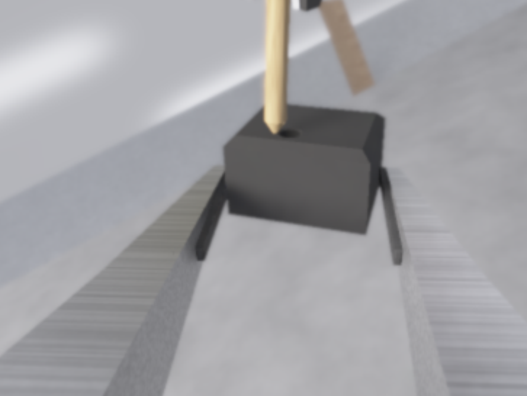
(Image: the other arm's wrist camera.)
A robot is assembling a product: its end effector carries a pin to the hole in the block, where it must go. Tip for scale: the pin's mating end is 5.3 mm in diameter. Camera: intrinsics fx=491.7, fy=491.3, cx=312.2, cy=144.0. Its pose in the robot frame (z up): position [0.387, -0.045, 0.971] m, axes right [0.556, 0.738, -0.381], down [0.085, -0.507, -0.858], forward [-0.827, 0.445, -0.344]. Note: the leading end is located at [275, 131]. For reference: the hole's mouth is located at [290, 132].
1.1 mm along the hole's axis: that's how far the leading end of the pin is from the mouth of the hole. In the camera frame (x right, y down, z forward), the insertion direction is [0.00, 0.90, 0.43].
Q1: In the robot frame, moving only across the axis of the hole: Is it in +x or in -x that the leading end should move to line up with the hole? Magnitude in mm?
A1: 0.5 mm +x
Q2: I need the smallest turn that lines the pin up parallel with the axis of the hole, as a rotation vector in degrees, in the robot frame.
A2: [3, -1, -1]
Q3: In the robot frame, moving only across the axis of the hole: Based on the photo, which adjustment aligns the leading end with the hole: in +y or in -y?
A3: +y
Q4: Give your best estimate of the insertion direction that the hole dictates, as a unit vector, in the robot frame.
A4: [-0.28, -0.27, -0.92]
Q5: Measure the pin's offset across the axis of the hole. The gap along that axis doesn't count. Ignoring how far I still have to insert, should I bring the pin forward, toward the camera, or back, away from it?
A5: I should bring it back.
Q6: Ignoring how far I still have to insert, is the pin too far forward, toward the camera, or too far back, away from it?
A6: It's too far forward.
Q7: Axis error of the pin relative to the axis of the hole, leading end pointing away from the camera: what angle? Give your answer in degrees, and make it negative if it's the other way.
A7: -1.3
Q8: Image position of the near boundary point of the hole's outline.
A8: [290, 137]
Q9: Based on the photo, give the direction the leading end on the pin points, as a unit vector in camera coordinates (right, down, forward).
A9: [-0.06, 0.91, 0.40]
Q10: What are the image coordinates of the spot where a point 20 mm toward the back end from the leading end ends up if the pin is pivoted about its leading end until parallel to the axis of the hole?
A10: [272, 51]
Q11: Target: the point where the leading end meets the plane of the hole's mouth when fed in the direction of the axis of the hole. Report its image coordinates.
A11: [275, 135]
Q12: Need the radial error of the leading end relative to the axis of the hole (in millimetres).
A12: 4.0
